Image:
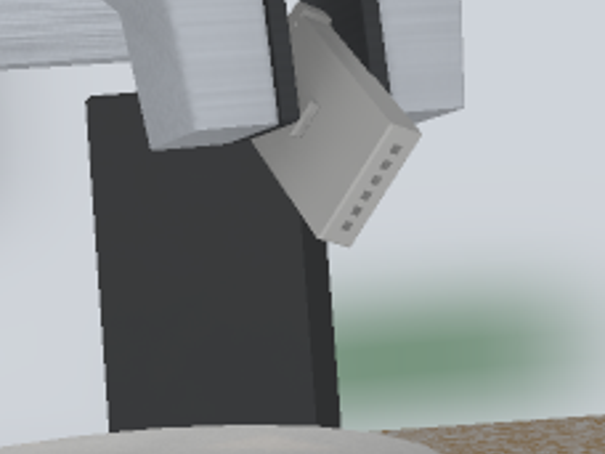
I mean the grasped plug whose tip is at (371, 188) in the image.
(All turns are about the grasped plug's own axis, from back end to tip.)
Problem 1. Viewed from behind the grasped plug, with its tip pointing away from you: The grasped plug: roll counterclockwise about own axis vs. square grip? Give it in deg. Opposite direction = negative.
23

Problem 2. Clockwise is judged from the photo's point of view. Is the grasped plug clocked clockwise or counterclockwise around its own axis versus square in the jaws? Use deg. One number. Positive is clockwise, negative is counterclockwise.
23

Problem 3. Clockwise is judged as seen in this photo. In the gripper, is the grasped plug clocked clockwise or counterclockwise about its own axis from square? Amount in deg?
clockwise, 23°
